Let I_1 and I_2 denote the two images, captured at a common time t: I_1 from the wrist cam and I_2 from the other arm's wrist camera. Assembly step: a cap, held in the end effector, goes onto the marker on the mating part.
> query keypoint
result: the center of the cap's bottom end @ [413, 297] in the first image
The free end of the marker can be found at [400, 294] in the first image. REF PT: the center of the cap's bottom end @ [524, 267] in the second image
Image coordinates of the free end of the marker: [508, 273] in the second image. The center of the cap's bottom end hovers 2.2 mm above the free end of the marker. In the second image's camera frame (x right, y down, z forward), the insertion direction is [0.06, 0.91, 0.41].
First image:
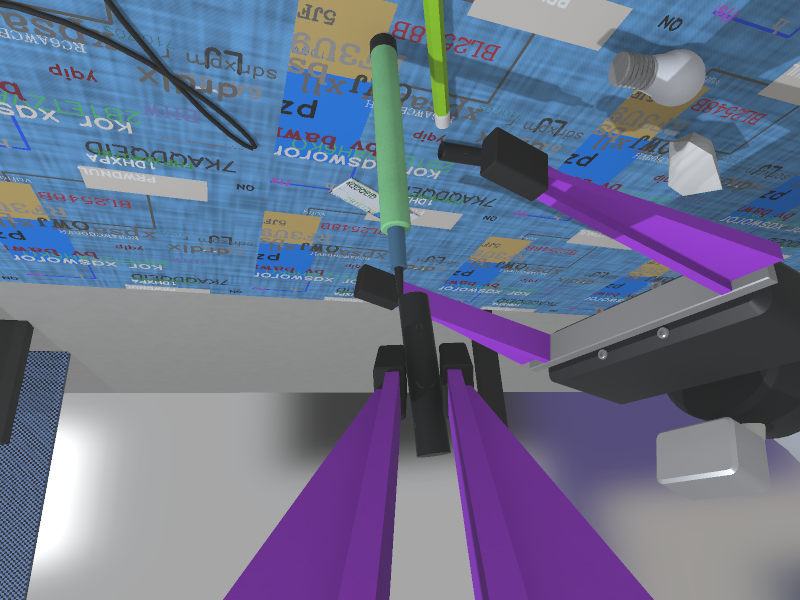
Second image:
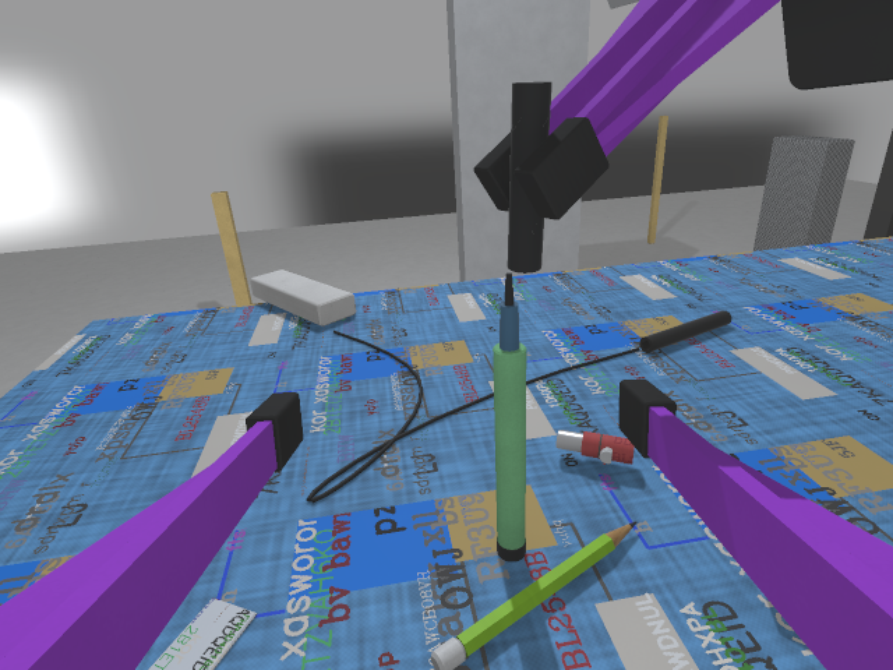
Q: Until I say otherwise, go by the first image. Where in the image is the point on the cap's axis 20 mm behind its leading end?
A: [421, 358]
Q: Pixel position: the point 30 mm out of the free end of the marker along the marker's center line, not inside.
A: [406, 387]
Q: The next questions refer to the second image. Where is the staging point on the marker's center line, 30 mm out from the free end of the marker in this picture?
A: [507, 166]
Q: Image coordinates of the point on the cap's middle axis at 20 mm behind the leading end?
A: [527, 197]
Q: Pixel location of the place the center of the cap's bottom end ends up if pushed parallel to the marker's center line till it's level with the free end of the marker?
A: [524, 275]
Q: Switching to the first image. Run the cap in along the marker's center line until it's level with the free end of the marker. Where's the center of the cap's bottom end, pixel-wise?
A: [412, 290]
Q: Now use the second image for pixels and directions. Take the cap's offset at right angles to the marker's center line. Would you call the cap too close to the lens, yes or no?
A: Yes
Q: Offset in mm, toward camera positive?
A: 1.6 mm
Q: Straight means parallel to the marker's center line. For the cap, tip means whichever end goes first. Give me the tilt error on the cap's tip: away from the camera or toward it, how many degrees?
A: Away from the camera, 2.0°
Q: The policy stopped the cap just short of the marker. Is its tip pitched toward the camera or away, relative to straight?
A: Its tip is pitched away from the camera.
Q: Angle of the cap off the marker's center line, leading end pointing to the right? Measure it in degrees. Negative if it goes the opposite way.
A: -2.0
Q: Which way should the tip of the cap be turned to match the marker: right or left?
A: Right
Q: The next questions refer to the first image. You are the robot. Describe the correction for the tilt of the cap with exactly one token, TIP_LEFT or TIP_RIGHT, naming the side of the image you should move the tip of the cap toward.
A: TIP_RIGHT
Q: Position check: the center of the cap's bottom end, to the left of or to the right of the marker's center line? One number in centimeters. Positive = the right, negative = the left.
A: 0.39
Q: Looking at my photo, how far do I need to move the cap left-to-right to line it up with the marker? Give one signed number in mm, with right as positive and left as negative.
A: -3.9 mm
